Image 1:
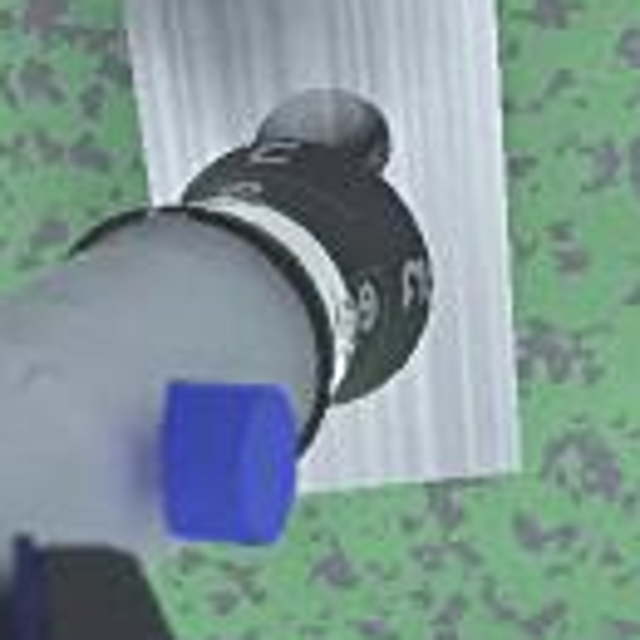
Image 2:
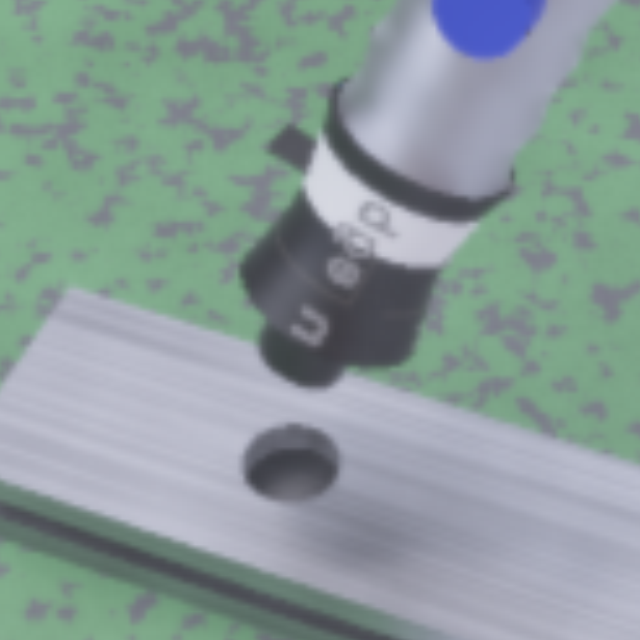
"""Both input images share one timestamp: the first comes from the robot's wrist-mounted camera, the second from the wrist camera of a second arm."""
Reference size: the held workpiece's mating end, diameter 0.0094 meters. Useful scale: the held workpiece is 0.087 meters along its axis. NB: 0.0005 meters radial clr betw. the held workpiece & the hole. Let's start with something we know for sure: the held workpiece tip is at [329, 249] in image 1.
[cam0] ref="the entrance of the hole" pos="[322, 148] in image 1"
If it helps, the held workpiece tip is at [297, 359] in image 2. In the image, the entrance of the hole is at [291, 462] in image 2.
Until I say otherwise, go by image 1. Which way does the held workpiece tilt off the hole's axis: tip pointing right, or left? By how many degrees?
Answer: right, 21°
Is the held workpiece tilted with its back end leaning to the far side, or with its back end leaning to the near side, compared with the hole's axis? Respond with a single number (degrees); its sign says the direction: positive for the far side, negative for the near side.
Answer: -22
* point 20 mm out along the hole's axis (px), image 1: [350, 289]
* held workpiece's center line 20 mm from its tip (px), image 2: [385, 204]
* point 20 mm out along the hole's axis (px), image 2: [281, 339]
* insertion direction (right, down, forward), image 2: [0.03, 0.65, 0.76]
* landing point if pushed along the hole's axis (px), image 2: [305, 459]
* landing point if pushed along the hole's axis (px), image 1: [307, 137]
